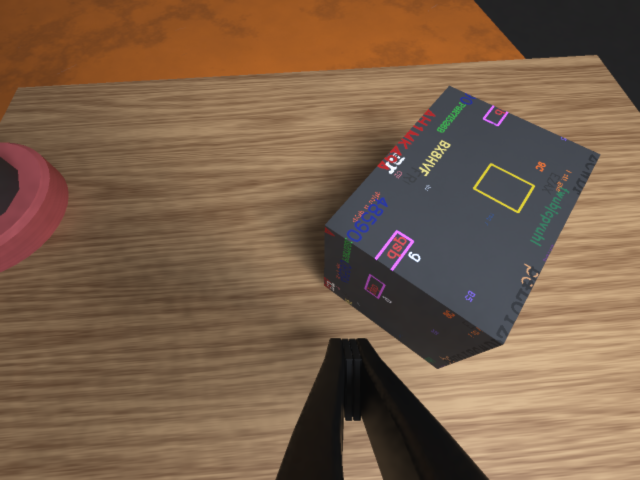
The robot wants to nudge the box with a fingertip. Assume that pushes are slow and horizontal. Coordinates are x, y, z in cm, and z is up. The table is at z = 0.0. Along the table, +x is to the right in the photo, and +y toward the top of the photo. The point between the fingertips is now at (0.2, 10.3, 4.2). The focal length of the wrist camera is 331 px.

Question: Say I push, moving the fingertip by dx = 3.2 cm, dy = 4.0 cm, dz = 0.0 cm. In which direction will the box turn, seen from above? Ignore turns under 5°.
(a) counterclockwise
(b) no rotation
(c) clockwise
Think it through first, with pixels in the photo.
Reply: The push goes from (348, 364) to (416, 268).
In the photo, it goes mostly up.
The center of mass is at (443, 229). Projected to the push's height, it's at (448, 221).
The push's line passes through the center of mass.
Pushing up, through the center of mass, slides it with almost no turn.
Answer: b
